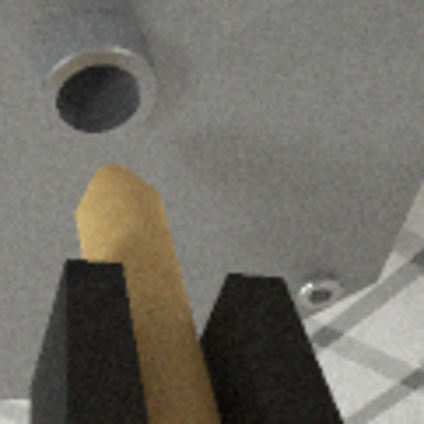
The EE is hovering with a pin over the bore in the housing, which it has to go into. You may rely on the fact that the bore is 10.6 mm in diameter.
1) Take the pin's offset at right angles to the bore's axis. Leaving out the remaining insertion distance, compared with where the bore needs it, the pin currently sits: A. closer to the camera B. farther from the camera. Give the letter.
B
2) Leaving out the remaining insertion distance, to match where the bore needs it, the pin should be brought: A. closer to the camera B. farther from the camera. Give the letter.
A
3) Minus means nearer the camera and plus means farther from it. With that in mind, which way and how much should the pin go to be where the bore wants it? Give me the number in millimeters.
-5.7 mm
